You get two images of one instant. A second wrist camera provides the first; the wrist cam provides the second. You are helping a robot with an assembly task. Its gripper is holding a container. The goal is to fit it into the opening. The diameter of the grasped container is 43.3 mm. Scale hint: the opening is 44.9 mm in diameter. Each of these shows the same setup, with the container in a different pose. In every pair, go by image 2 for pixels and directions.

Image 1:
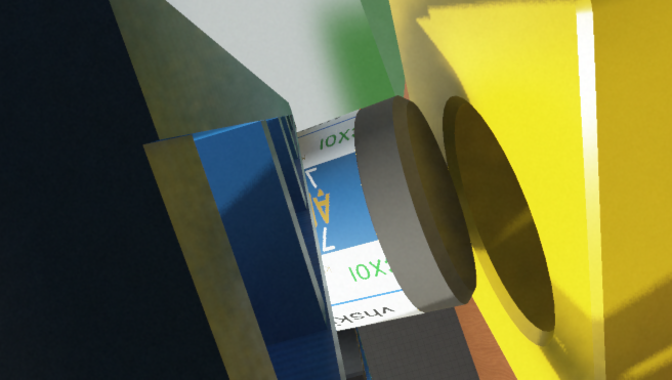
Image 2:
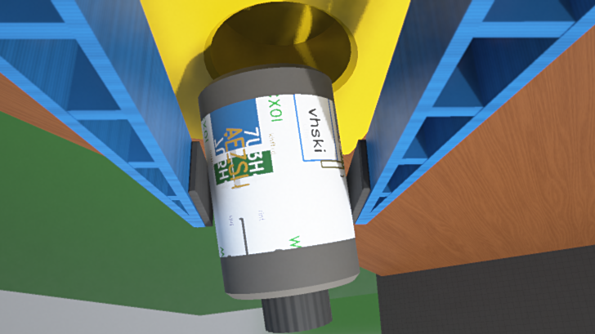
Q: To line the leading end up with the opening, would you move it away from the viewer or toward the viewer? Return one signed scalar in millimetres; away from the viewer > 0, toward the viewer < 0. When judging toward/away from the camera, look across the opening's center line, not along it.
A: -4.4
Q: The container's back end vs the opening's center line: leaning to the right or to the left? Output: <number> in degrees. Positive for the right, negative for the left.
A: 7
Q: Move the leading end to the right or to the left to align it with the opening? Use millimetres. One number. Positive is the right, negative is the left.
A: 5.4
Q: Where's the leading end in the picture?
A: (264, 88)
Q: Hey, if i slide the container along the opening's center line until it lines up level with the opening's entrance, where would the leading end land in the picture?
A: (264, 72)

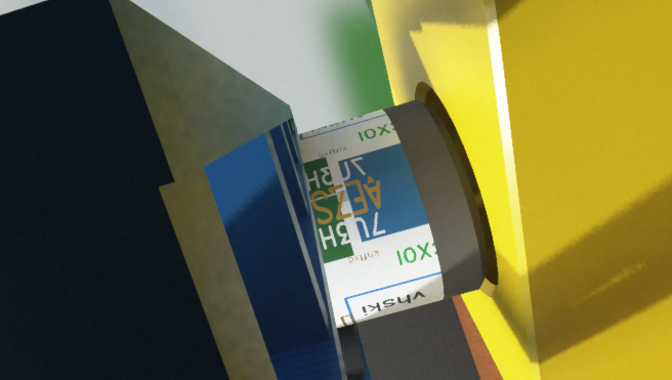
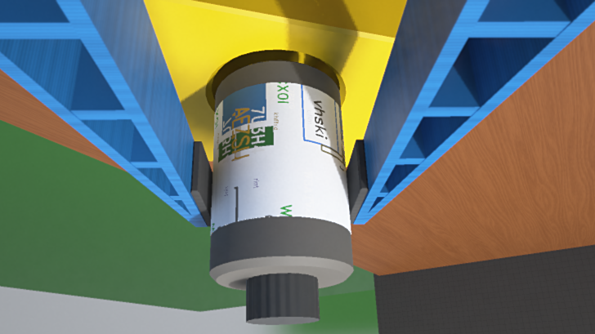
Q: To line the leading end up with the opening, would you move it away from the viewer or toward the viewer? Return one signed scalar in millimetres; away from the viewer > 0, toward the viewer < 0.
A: 0.4
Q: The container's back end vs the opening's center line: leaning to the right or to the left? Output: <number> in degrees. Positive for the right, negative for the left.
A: 0
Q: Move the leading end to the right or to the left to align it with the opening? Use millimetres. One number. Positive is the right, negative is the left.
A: -0.6
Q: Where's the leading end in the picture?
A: (278, 98)
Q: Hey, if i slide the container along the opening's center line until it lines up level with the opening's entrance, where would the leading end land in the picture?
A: (278, 97)

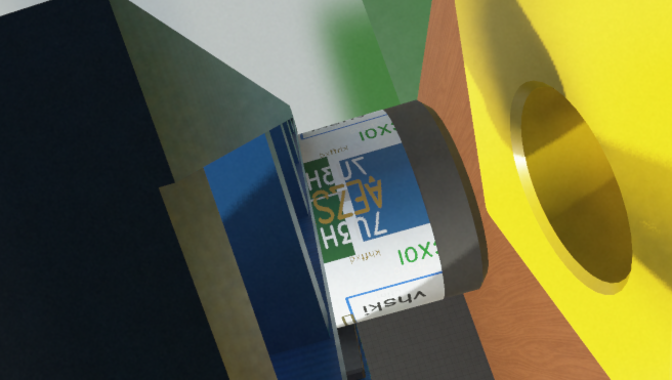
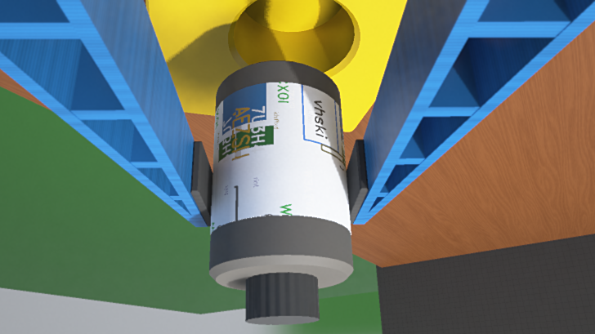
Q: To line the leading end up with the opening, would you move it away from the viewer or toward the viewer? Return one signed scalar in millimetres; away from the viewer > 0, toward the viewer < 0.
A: 0.6
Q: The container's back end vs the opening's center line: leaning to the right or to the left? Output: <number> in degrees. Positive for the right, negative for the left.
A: 0
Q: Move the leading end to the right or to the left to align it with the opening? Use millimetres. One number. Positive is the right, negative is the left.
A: 6.2
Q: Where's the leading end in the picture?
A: (278, 98)
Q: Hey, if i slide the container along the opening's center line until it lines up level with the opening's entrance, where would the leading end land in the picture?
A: (277, 43)

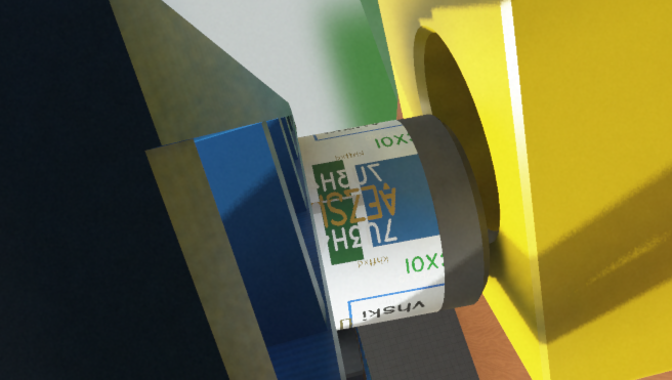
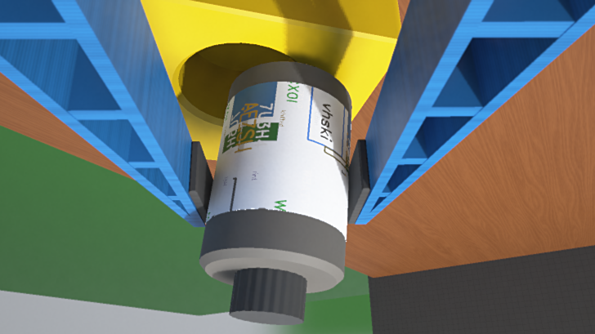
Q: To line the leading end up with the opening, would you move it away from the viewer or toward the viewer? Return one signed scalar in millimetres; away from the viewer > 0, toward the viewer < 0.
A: -0.5
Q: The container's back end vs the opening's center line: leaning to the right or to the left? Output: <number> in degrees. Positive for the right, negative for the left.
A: -7
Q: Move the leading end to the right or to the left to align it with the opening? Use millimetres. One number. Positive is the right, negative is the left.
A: -16.8
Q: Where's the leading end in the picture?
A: (291, 101)
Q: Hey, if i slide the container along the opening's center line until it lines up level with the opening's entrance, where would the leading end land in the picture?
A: (290, 93)

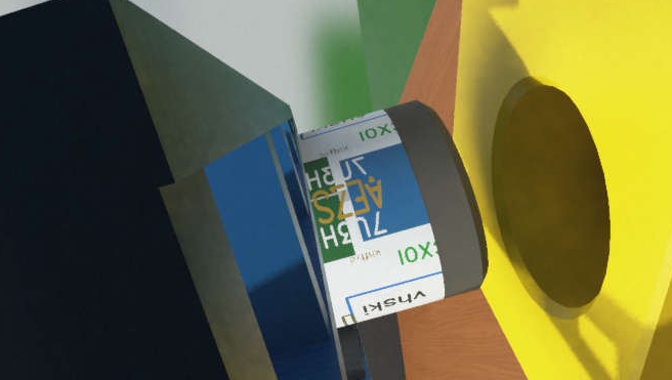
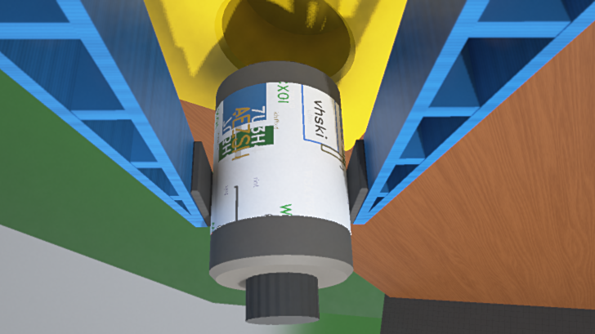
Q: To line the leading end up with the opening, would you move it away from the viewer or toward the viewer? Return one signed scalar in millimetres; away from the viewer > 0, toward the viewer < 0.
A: -9.1
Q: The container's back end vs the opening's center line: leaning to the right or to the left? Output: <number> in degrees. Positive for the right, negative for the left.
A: 12
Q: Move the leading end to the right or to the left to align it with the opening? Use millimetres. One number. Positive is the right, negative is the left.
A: -2.4
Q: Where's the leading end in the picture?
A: (278, 98)
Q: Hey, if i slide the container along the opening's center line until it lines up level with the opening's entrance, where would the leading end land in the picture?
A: (286, 64)

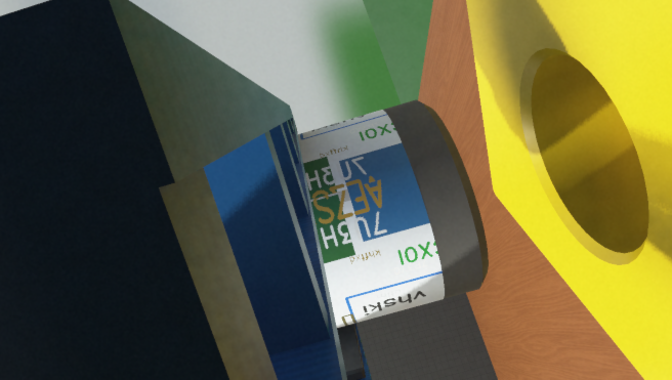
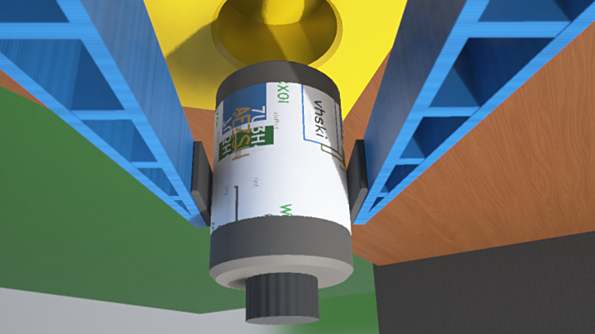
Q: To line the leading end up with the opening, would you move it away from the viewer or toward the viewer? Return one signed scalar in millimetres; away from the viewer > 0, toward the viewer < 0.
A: 0.0
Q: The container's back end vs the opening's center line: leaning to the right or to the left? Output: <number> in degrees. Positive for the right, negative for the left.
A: 0
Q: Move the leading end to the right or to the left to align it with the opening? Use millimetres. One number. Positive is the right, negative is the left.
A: 0.0
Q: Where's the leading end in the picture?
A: (278, 98)
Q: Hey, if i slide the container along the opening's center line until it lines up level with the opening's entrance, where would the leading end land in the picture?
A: (277, 36)
